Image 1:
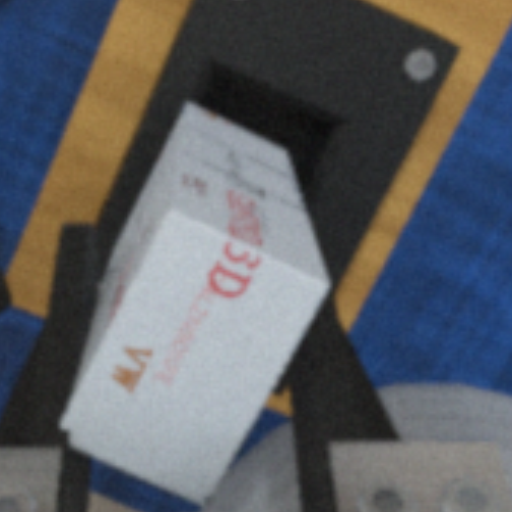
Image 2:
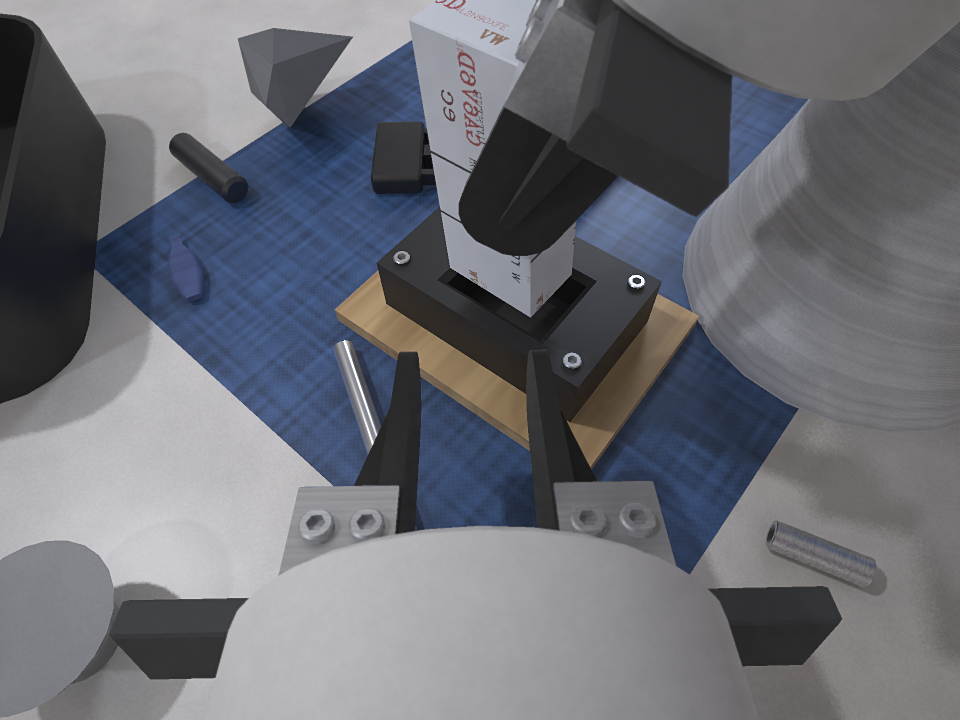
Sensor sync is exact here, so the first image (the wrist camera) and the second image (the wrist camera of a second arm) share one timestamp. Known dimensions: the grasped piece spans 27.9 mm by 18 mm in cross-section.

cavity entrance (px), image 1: [235, 187]
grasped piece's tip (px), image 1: [198, 201]
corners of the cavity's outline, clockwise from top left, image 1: [213, 72], [338, 127], [256, 294], [136, 244]
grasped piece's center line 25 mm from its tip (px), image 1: [196, 243]
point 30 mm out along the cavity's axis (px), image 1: [242, 242]
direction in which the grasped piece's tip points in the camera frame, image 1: [0.01, -0.27, 0.96]
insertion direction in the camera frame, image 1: [0.00, -0.32, 0.95]
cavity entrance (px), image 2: [516, 280]
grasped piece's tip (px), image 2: [510, 271]
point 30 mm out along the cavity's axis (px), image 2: [520, 204]
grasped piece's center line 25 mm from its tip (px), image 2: [507, 203]
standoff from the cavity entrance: 11.2 mm
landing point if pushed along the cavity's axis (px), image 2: [509, 297]
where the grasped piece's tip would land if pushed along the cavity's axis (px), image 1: [198, 182]
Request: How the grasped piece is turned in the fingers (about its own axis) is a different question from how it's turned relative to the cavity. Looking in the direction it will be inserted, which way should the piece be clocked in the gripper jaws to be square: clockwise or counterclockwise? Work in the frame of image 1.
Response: Counterclockwise
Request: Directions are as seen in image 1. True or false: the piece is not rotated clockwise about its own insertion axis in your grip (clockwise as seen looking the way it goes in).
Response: False
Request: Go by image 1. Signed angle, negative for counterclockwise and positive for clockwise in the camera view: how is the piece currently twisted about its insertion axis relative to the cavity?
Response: 2°
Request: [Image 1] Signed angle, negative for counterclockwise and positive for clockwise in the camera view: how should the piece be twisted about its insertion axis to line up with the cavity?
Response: -2°
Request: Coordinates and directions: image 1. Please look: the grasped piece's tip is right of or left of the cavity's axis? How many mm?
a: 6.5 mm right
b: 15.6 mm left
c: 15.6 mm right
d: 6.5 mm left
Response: d
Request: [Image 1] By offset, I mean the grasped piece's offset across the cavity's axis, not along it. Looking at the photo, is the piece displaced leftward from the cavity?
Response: Yes
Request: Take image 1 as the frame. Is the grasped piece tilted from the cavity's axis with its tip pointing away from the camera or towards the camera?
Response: away
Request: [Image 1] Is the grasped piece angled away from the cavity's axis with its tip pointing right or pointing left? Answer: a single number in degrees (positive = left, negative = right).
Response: -1
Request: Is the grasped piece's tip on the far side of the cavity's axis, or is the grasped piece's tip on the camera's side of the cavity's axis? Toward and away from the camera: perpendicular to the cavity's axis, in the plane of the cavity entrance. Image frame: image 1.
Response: camera's side
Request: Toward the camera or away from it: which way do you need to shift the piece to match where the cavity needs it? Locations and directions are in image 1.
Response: Away
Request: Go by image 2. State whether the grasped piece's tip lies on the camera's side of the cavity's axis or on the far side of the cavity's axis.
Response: camera's side
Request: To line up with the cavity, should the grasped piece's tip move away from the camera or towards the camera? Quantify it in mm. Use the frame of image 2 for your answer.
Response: 6.3 mm away
